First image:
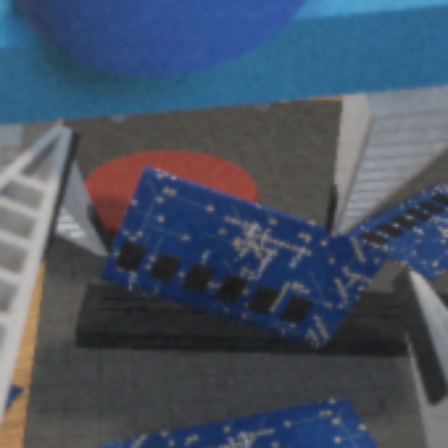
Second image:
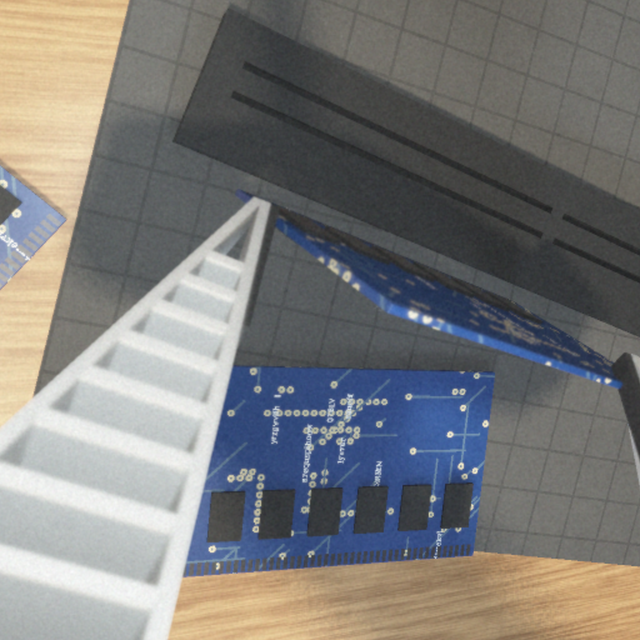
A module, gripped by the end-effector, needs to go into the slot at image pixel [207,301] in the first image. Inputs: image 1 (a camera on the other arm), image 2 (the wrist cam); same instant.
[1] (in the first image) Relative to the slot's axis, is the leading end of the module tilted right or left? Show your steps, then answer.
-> Leading end at [212, 313]
50 mm back along its center line: [262, 226]
If it were straight, that would be at [216, 206]
The difference has a component of 45.6 px right
At about 2.69 px/mm, that's 45.6 / 2.69 = 17.0 mm
Its tail end leans asin(17.0 / 50) = 20° that way, so its leading end points left
Answer: Left
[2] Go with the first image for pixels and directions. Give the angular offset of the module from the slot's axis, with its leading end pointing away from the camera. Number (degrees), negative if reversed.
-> 9
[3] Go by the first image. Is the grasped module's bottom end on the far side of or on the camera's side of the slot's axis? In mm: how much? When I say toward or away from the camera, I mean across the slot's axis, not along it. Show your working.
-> The first image: leading end at [212, 313], slot at [207, 301]
The second image: leading end at [397, 256], slot at [411, 144]
Let g be the gap along the axis, d the offset away from the first image's camera, and s the offset to the right in the first image
s ≈ 2.5 mm
In the first image it looks -4.8 mm out along the axis: 0.8 g + 0.6 d = -4.8
In the second image it looks 27.8 mm across the axis (down is positive): -0.87 d + 0.49 s = 27.8
Solving: g = 16.9 mm, d = -30.5 mm
Answer: Camera's side, 30.5 mm
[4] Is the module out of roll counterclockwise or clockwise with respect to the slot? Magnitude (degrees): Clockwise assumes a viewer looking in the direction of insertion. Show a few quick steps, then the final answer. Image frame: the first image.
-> Across its leading end, its midline runs from [105, 279] to [315, 345]
Matched to the slot, that would run from [104, 281] to [315, 344]
So it's rolled about 1° clockwise
Answer: Clockwise, 1°
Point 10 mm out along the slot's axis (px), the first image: [208, 283]
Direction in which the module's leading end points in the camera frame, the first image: [-0.34, 0.74, 0.57]
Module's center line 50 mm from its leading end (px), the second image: [534, 347]
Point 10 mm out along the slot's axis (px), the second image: [425, 142]
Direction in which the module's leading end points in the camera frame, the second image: [-0.55, -0.37, 0.75]
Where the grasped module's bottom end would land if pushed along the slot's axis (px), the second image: [375, 250]
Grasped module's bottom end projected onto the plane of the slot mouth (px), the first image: [211, 345]
